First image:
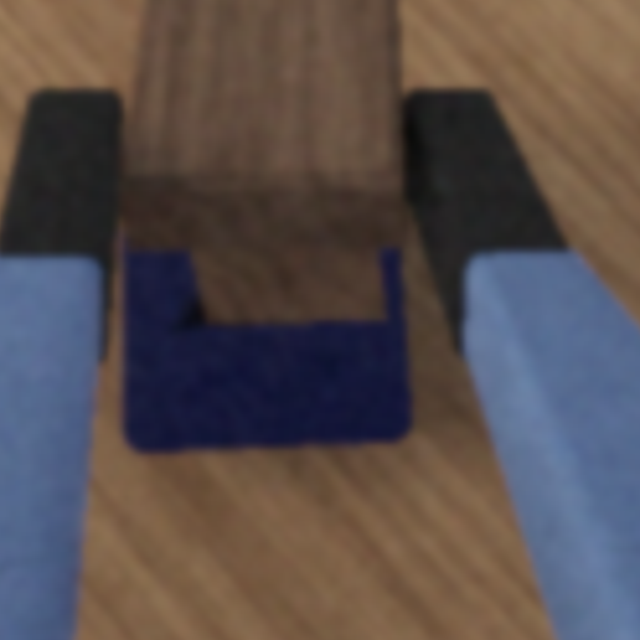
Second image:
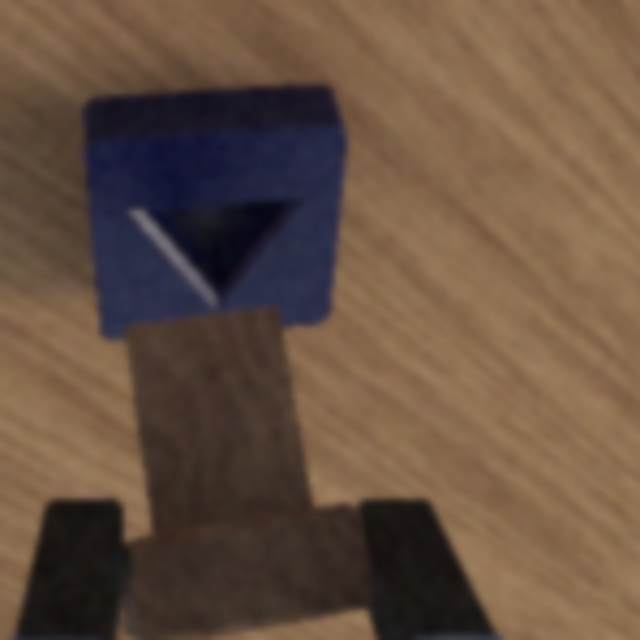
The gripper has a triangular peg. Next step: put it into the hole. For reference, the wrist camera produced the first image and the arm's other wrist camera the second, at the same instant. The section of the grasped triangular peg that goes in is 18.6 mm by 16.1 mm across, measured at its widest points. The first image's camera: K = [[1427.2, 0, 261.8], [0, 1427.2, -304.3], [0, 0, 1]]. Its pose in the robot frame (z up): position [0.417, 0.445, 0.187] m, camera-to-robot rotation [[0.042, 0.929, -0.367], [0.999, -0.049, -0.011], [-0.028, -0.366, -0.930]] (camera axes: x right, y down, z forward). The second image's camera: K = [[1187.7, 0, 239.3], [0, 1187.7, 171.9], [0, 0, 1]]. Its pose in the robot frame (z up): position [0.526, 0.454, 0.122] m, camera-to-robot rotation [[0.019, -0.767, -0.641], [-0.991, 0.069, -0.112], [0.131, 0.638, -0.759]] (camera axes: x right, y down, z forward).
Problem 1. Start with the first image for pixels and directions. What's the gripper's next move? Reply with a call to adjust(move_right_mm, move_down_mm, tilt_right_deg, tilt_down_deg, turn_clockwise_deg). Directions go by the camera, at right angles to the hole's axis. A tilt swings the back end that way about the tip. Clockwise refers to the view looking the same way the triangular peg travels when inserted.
adjust(-4.3, 0.2, 5, 32, -3)

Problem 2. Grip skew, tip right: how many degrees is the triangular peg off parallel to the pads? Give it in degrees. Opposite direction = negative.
9

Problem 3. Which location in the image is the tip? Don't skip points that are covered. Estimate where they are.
(298, 273)

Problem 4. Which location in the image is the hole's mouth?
(261, 273)

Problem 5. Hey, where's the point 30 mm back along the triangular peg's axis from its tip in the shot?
(267, 95)

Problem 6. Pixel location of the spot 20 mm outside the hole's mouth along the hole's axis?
(256, 275)

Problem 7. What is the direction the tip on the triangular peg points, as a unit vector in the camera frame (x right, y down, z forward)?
[0.11, 0.80, 0.59]

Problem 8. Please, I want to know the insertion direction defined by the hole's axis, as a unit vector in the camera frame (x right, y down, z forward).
[0.03, 0.37, 0.93]

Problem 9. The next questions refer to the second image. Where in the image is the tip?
(196, 325)

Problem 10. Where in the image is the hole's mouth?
(217, 241)

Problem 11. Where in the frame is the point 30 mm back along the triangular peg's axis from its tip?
(236, 582)

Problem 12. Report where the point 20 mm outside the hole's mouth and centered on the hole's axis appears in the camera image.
(237, 357)

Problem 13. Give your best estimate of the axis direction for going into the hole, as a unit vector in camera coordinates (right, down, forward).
[-0.13, -0.64, 0.76]

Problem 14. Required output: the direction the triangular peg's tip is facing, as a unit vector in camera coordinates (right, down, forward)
[-0.16, -0.94, 0.30]

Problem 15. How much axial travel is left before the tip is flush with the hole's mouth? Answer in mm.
14 mm

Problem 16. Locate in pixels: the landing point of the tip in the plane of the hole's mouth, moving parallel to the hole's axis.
(184, 244)

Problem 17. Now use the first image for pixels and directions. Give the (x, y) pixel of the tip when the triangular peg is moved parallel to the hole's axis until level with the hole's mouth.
(298, 272)
